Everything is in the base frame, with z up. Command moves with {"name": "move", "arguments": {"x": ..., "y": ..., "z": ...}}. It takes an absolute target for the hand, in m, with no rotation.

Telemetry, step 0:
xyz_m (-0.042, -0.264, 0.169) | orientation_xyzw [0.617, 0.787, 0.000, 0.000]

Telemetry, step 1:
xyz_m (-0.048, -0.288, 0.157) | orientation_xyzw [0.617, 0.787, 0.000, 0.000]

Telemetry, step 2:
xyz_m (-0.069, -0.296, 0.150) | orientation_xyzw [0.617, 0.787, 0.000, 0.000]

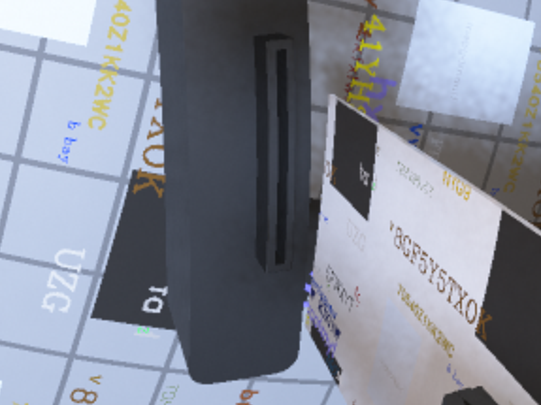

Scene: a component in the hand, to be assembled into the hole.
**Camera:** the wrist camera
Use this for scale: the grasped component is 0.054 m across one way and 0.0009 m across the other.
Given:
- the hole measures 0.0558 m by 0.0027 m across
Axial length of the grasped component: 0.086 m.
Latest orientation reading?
[0.617, 0.787, 0.000, 0.000]
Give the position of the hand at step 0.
(-0.042, -0.264, 0.169)
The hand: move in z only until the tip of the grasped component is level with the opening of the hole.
{"name": "move", "arguments": {"x": -0.069, "y": -0.296, "z": 0.125}}
